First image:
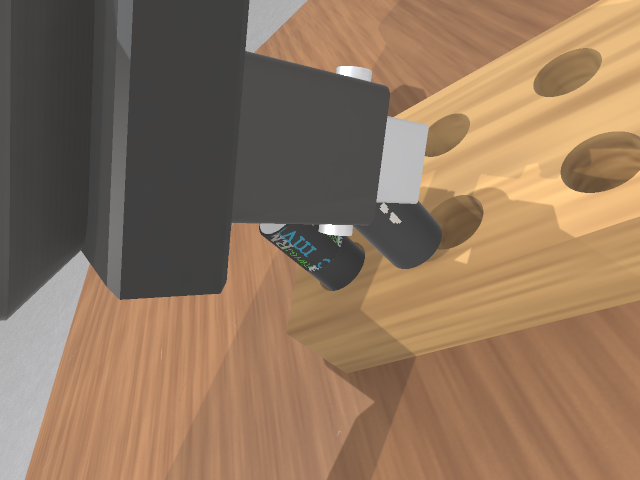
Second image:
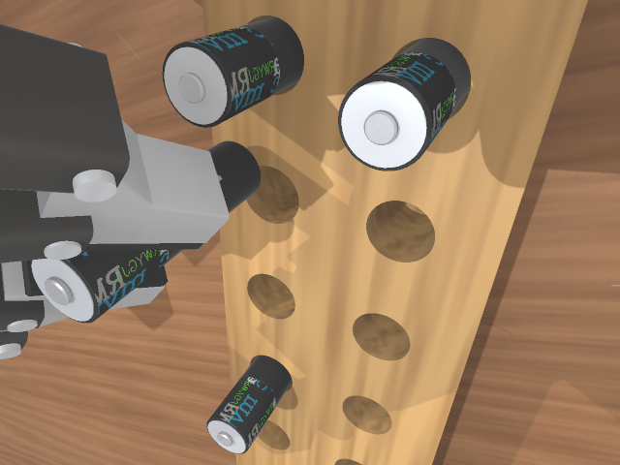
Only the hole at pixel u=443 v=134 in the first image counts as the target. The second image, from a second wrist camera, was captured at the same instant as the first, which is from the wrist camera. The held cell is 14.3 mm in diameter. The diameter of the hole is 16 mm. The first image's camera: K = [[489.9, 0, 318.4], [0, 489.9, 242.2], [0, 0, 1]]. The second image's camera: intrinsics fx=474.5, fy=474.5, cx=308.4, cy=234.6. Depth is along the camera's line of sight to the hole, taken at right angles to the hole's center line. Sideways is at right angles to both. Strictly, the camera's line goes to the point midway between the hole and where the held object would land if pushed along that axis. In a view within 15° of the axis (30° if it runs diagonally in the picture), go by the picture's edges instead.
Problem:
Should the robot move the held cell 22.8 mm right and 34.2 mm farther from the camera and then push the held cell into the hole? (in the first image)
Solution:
Yes. It's already straight, so go ahead.

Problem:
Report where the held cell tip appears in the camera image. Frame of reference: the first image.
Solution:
(415, 243)

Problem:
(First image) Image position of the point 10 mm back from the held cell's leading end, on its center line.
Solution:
(392, 219)

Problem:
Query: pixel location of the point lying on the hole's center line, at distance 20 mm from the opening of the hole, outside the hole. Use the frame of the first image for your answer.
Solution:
(406, 84)

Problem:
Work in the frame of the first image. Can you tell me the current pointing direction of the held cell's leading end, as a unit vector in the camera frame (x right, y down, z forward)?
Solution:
[0.63, 0.55, 0.55]

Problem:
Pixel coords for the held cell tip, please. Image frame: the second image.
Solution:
(235, 169)

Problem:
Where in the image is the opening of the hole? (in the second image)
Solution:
(399, 232)

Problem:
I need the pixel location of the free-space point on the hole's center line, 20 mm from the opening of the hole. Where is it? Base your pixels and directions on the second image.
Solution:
(369, 282)

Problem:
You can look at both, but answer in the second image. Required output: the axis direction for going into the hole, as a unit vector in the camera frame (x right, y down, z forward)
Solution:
[0.44, -0.49, 0.76]

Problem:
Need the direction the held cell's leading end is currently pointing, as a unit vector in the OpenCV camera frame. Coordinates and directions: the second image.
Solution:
[0.44, -0.49, 0.76]

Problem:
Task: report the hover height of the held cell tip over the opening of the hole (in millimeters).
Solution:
4.6 mm

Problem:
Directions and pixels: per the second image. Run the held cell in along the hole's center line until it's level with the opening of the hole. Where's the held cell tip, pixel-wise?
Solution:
(246, 162)

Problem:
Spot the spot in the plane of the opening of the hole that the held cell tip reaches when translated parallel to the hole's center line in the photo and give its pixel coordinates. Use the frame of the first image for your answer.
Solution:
(425, 254)
